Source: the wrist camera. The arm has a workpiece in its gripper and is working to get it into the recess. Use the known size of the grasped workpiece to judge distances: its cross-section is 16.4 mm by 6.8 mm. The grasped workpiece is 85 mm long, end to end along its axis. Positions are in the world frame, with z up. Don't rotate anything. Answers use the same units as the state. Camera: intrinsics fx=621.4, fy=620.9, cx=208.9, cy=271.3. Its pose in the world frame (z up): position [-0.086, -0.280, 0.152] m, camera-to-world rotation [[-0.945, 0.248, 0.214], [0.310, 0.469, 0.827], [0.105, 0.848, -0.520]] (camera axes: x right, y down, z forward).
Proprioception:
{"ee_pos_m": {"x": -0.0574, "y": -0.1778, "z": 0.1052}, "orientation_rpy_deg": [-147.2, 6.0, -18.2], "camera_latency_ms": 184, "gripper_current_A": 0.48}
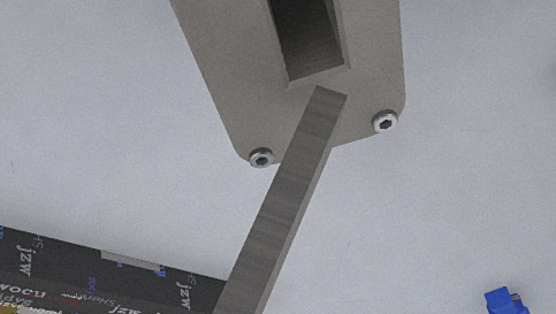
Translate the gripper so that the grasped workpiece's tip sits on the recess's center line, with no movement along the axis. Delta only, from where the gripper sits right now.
{"x": -0.0003, "y": -0.0153, "z": 0.0000}
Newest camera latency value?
184 ms
